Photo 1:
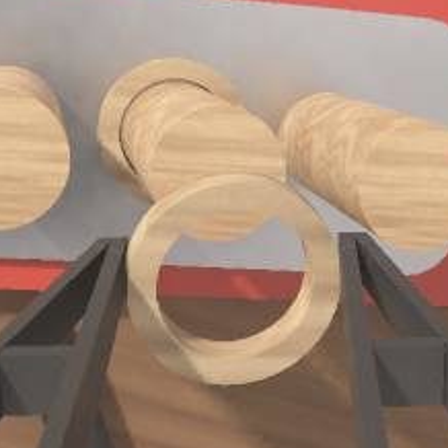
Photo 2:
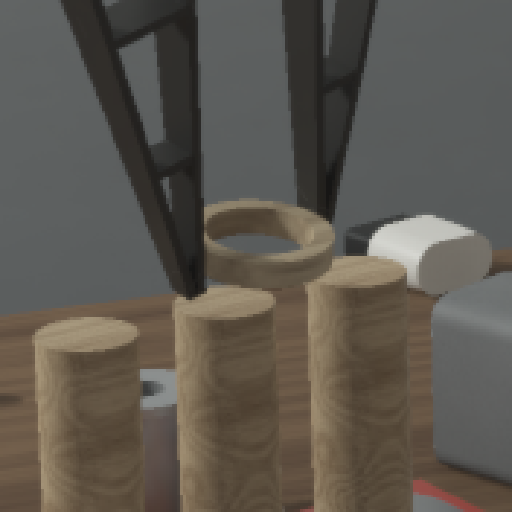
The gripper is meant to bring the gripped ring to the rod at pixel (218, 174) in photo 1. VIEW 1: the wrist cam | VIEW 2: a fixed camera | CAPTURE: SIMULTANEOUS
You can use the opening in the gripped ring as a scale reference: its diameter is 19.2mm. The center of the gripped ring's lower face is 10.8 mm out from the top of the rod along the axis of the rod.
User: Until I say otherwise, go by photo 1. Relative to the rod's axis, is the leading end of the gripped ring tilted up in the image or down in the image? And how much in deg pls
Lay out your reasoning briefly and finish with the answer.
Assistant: Leading end at (229, 270)
10 mm back along its center line: (243, 302)
If it were straight, that would be at (243, 289)
The difference has a component of 13.1 px down in the image
At about 8.44 px/mm, that's 13.1 / 8.44 = 1.6 mm
Its back end leans asin(1.6 / 10) = 9° that way, so its leading end points up in the image
Answer: up, 9°
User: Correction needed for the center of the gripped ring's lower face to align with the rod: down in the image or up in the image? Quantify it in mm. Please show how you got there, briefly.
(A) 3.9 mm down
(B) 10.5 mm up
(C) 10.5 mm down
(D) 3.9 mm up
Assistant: Leading end at (229, 270), rod at (218, 174)
Gap along the axis ≈ 10.8 mm
Pushed straight on, it lands at (216, 252)
Its miss has a component of 78.3 px down in the image
Scale that way ≈ 7.44 px/mm
Offset = 78.3 / 7.44 = 10.5 mm
Answer: B
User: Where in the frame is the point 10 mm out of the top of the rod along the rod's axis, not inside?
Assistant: (231, 185)
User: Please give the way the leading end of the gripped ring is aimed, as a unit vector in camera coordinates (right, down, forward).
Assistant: [-0.22, -0.26, 0.94]
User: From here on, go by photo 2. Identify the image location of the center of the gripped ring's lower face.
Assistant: (257, 257)
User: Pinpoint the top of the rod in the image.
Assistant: (224, 302)
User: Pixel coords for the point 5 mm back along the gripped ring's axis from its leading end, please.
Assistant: (259, 231)
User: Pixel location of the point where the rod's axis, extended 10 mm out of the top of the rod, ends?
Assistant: (222, 248)
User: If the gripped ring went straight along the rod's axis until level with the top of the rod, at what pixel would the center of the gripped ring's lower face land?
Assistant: (259, 316)
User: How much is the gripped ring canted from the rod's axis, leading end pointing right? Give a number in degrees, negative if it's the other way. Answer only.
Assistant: -5
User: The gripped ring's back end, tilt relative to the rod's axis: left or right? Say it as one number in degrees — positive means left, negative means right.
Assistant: -5
